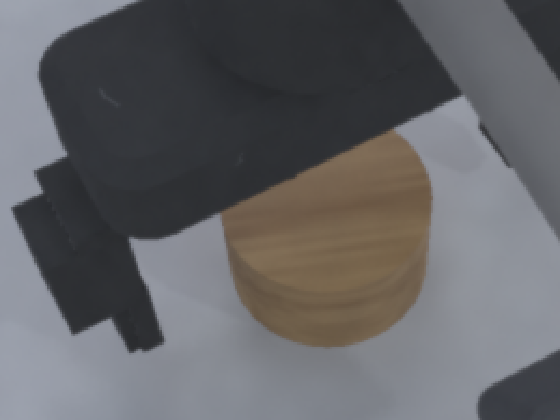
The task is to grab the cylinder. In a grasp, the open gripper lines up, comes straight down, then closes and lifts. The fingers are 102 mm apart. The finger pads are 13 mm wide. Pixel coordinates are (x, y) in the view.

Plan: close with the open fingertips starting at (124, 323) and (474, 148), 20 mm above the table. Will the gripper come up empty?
No.
